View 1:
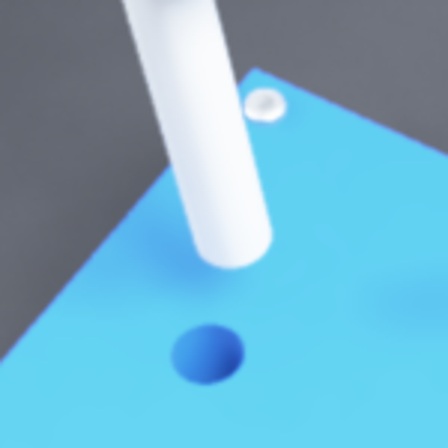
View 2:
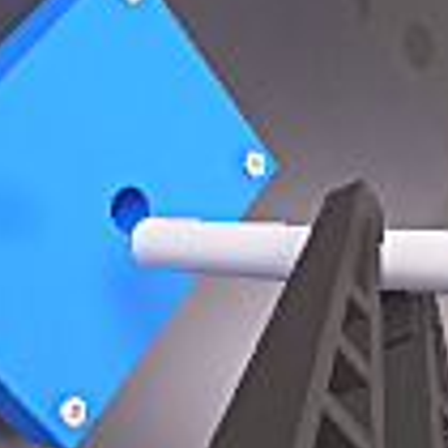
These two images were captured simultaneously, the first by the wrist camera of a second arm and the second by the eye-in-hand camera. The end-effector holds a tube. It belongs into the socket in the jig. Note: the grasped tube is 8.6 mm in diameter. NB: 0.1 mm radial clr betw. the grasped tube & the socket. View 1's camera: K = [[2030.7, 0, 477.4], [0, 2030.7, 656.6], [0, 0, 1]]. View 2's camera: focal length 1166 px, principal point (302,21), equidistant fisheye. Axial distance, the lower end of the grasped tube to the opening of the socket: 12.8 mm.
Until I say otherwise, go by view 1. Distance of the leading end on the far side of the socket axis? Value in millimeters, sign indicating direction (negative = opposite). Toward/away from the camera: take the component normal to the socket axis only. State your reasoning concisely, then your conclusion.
View 1: leading end at (233,238), socket at (208,354)
View 2: leading end at (150,242), socket at (130,210)
Let g be the gap along the axis, d the offset away from view 1's camera, and s the offset to the right in view 1
s ≈ 5.5 mm
In view 1 it looks 12.3 mm out along the axis: 0.6 g + 0.8 d - 0.01 s = 12.3
In view 2 it looks 5.7 mm across the axis (down is positive): 1.0 d - 0.05 s = 5.7
Solving: g = 12.6 mm, d = 6.0 mm
So: 6.0
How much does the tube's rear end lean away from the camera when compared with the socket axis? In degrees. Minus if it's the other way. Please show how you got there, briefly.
Leading end at (233,238)
30 mm back along its center line: (180,41)
If it were straight, that would be at (198,47)
The difference has a component of 9.3 px farther from the camera
At about 7.26 px/mm, that's 9.3 / 7.26 = 1.3 mm
Its rear end leans asin(1.3 / 30) = 2° that way, so its leading end points closer to the camera
So: 2
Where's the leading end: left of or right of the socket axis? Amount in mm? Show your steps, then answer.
Leading end at (233,238), socket at (208,354)
Gap along the axis ≈ 12.8 mm
Pushed straight in, it lands at (246,306)
Its miss has a component of 46.4 px right
Scale that way ≈ 8.39 px/mm
Offset = 46.4 / 8.39 = 5.5 mm
So: right, 5.5 mm
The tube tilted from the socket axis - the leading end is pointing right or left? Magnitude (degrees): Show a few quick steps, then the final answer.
Leading end at (233,238)
30 mm back along its center line: (180,41)
If it were straight, that would be at (198,47)
The difference has a component of 17.2 px left
At about 9.84 px/mm, that's 17.2 / 9.84 = 1.7 mm
Its rear end leans asin(1.7 / 30) = 3° that way, so its leading end points right
So: right, 3°
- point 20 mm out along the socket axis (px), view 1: (184,245)
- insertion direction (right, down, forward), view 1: [0.01, 0.47, 0.88]
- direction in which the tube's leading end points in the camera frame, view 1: [0.08, 0.49, 0.87]
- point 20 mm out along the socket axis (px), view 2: (203,209)
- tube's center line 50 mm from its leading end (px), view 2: (387,259)
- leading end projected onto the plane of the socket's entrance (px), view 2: (105,242)
